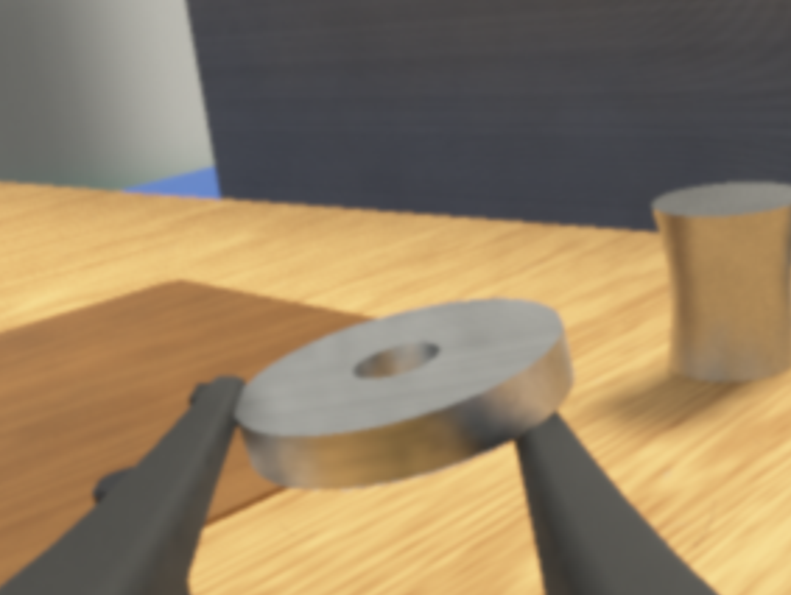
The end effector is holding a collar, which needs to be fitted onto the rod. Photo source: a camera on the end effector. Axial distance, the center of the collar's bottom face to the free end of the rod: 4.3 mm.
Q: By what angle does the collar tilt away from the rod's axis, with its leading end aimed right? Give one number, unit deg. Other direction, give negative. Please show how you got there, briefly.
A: Leading end at (410, 412)
10 mm back along its center line: (391, 343)
If it were straight, that would be at (401, 341)
The difference has a component of 10.4 px left
At about 7.52 px/mm, that's 10.4 / 7.52 = 1.4 mm
Its top leans asin(1.4 / 10) = 8° that way, so its leading end points right
So: 8
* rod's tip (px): (128, 479)
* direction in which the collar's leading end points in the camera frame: [0.26, 0.90, 0.35]
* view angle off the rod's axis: 68°
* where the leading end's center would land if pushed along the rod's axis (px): (414, 441)
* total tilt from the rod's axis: 8°
